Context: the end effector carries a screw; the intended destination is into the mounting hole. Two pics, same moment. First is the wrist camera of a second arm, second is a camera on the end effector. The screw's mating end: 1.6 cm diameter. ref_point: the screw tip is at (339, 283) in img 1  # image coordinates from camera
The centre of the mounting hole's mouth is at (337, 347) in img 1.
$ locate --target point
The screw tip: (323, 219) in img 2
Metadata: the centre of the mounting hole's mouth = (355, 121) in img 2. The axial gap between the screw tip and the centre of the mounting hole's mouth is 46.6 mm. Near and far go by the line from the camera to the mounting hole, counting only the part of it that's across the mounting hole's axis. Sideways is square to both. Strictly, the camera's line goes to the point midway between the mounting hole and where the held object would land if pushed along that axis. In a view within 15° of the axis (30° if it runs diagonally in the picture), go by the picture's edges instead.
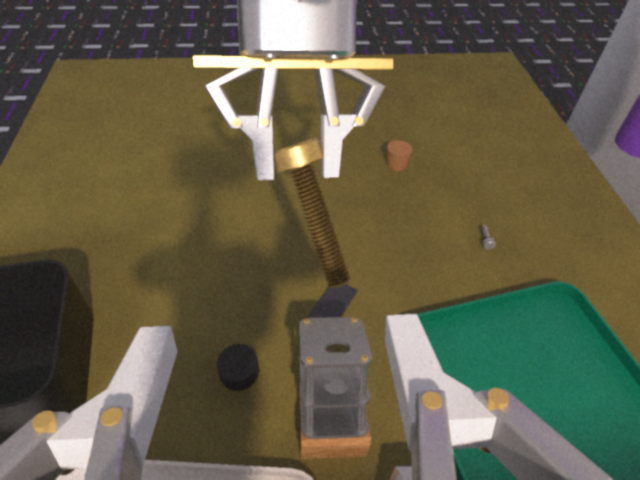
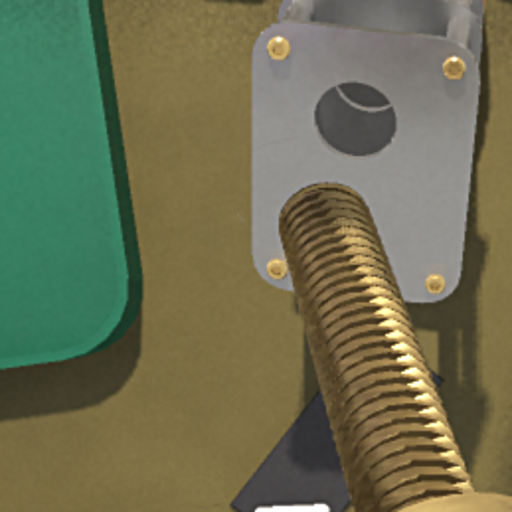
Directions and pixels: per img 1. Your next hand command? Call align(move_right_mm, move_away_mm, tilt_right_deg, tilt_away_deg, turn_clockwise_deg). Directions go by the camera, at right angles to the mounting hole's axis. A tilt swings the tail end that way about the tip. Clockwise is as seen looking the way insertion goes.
align(-0.1, -0.3, 19, -6, 0)
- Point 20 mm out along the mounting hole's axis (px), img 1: (338, 320)
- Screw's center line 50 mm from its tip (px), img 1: (314, 209)
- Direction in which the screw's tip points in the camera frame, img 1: [0.31, 0.93, 0.20]
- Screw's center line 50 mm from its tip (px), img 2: (388, 418)
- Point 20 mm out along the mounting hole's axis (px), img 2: (343, 158)
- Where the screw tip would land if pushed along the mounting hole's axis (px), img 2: (354, 123)
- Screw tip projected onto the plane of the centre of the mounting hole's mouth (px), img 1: (338, 347)
